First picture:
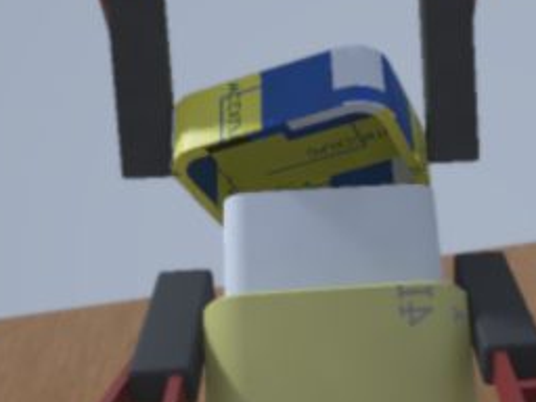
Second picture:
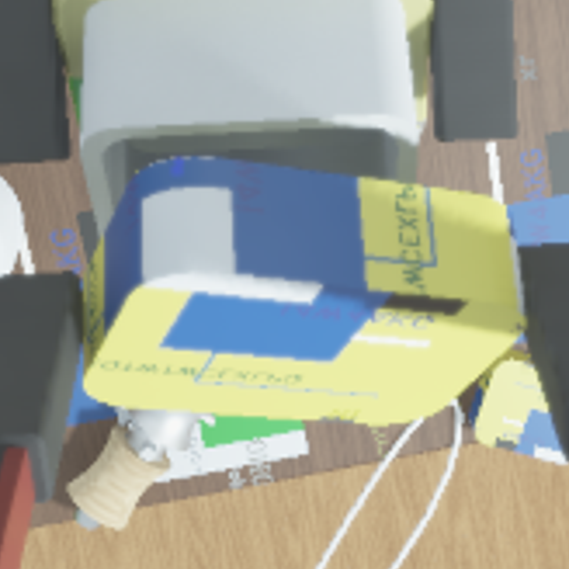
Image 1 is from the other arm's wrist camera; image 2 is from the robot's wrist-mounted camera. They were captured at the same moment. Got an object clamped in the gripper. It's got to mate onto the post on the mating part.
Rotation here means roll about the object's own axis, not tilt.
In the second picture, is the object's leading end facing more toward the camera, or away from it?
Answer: away
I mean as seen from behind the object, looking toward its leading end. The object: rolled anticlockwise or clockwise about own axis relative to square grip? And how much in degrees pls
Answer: clockwise, 21 deg
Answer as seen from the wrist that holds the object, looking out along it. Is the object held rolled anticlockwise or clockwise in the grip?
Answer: clockwise
